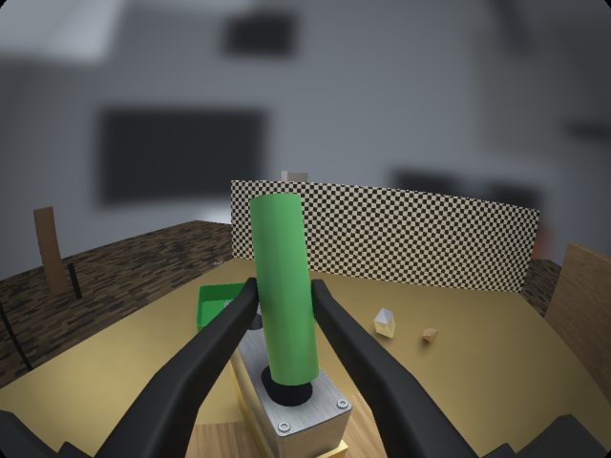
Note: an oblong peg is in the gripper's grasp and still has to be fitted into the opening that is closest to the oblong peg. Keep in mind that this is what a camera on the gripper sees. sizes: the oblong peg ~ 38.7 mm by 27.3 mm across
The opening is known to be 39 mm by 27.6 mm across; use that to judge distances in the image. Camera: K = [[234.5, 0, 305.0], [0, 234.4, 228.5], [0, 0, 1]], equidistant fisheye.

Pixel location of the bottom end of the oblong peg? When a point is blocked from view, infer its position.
(295, 368)
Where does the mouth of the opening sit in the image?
(286, 382)
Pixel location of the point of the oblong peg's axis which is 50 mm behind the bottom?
(284, 287)
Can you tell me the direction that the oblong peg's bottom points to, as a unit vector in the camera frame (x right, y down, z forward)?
[0.11, 0.99, -0.08]
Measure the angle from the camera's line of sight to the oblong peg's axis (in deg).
61 deg
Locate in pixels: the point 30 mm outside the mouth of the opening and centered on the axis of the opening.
(285, 349)
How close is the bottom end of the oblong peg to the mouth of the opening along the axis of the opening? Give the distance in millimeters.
13.8 mm
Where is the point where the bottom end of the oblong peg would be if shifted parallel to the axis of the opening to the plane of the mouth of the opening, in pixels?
(294, 382)
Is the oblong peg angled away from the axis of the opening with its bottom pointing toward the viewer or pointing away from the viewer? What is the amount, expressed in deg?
Toward, 18 deg
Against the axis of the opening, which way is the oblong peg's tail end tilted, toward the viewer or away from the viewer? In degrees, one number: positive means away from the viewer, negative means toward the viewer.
18
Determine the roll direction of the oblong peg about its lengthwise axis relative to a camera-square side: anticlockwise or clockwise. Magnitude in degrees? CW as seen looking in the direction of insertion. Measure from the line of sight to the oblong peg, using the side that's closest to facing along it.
Clockwise, 3 deg
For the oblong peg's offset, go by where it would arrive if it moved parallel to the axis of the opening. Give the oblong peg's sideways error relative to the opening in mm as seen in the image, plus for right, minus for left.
+5.3 mm
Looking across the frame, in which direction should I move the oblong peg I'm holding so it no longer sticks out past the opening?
To the left.
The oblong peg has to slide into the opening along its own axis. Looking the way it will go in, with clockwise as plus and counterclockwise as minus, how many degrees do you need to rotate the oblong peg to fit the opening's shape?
-23°
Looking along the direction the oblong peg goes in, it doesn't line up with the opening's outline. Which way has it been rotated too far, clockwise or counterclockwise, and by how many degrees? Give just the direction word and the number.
clockwise 23
